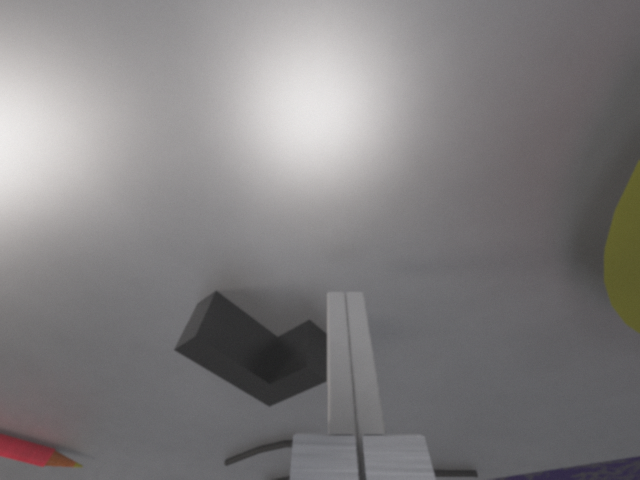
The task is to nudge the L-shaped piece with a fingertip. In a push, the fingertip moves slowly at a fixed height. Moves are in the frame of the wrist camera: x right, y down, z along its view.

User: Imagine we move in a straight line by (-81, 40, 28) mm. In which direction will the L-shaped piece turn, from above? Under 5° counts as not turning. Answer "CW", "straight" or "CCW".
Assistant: CCW

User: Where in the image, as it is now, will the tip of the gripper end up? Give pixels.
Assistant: (209, 355)

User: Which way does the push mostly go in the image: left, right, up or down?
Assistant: left

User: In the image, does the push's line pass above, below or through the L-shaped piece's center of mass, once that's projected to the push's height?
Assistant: Above it
